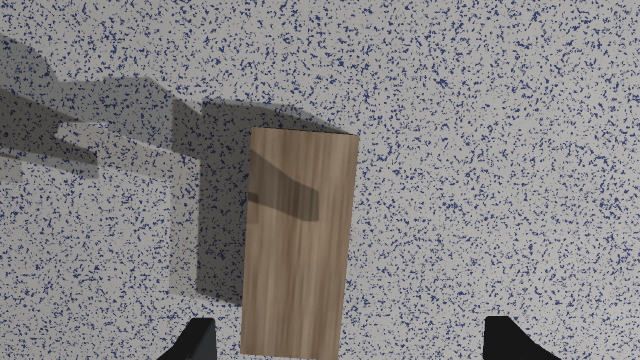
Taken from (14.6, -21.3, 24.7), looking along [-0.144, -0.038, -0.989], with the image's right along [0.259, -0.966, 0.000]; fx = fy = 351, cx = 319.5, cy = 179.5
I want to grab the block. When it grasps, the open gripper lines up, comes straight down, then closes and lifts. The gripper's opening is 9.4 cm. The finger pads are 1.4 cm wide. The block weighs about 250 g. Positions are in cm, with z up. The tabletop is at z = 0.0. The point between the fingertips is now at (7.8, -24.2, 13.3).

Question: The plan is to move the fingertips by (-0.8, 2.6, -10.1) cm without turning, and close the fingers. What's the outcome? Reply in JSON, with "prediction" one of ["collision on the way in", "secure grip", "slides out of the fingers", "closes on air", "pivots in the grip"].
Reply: {"prediction": "secure grip"}
